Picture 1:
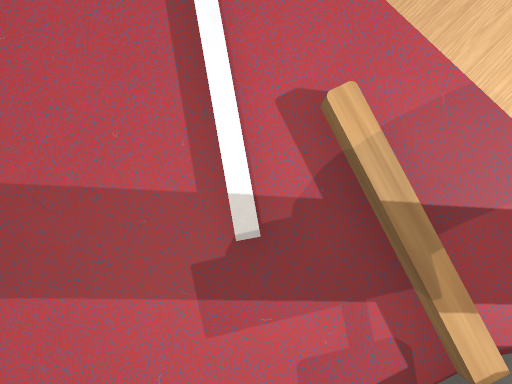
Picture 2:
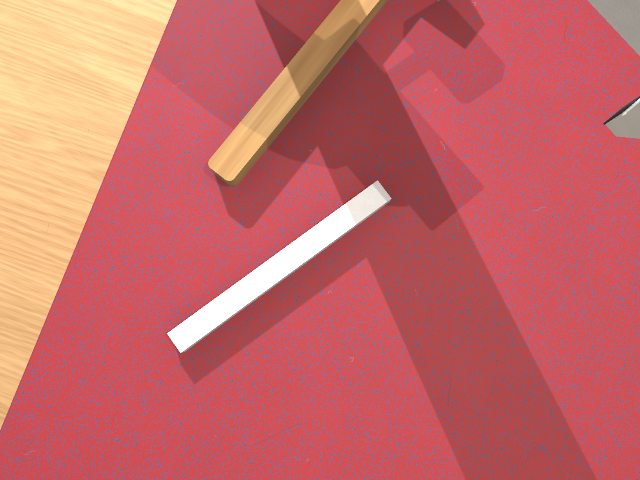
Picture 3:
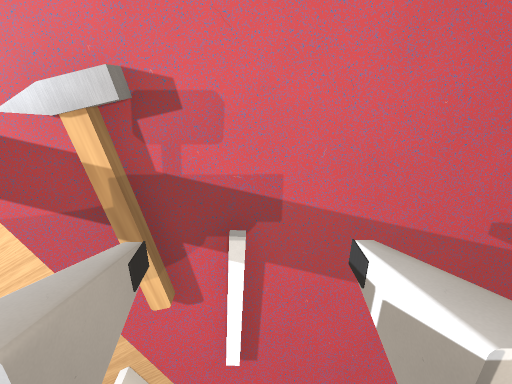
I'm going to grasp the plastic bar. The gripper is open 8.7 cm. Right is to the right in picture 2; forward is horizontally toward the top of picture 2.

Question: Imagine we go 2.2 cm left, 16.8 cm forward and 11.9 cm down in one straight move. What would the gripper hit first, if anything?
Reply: Nothing
